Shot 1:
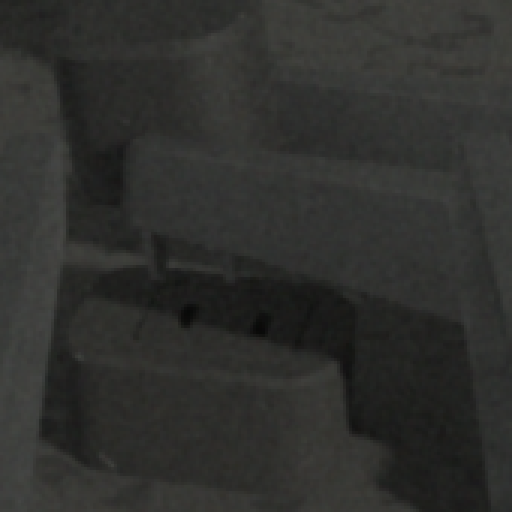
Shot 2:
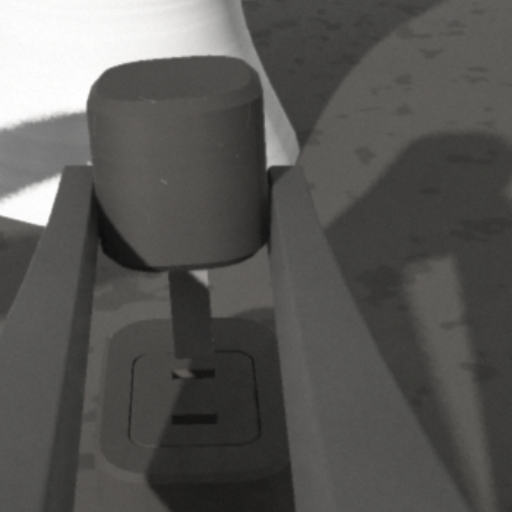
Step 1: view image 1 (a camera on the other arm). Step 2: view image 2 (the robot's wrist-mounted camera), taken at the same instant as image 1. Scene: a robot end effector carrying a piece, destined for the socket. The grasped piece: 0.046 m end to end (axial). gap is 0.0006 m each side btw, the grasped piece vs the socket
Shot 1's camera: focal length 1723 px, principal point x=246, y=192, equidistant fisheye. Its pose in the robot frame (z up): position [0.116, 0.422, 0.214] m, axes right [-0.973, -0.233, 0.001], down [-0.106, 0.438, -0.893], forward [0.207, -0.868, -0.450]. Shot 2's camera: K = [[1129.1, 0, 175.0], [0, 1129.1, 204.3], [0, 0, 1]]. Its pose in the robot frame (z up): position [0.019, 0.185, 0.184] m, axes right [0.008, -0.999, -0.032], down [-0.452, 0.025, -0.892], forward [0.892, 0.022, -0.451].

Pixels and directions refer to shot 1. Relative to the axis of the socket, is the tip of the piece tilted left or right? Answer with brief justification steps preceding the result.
Tip at x=196, y=272
30 mm back along its center line: x=169, y=106
If it were straight, that would be at x=194, y=103
The difference has a component of 25.1 px left
At about 6.46 px/mm, that's 25.1 / 6.46 = 3.9 mm
Its upper end leans asin(3.9 / 30) = 7° that way, so its tip points right
Answer: Right
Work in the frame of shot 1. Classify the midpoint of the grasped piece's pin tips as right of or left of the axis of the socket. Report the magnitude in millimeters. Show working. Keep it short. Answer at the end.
Tip at x=196, y=272, socket at x=224, y=320
Gap along the axis ≈ 8.3 mm
Pushed straight in, it lands at x=197, y=316
Its miss has a component of 27.2 px left
Scale that way ≈ 6.08 px/mm
Offset = 27.2 / 6.08 = 4.5 mm
Answer: 4.5 mm left
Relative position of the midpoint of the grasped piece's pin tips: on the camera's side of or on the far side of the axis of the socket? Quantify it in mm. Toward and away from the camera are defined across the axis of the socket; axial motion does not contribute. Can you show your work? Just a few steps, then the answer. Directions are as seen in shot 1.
Shot 1: tip at x=196, y=272, socket at x=224, y=320
Shot 2: tip at x=194, y=339, socket at x=193, y=396
Let g be the gap along the axis, d the offset away from shot 1's camera, and s the offset to the right in shot 1
s ≈ -4.5 mm
In shot 1 it looks 7.9 mm out along the axis: 0.86 g + 0.52 d = 7.9
In shot 2 it looks 0.4 mm across the axis (right is positive): 0.97 d + 0.24 s = 0.4
Solving: g = 8.3 mm, d = 1.5 mm
Answer: 1.5 mm to the far side
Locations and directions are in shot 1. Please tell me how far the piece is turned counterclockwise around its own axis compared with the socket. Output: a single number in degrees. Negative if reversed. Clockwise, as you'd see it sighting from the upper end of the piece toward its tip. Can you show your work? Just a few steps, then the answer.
Across its tip, its midline runs from x=155, y=272 to x=238, y=272
Matched to the socket, that would run from x=155, y=272 to x=238, y=272
So it's rolled about 0°
Answer: 0
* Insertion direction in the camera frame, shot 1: [0.00, 0.89, 0.45]
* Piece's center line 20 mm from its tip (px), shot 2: x=185, y=230
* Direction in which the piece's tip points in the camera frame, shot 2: [0.08, 0.94, 0.34]
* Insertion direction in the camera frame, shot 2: [0.03, 0.89, 0.45]
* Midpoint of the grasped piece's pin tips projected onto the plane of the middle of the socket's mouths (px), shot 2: x=195, y=379
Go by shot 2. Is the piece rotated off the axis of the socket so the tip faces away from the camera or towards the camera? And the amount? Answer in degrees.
7° towards
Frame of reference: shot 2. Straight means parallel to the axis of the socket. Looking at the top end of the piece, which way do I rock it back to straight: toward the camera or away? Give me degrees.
Toward the camera, 7°
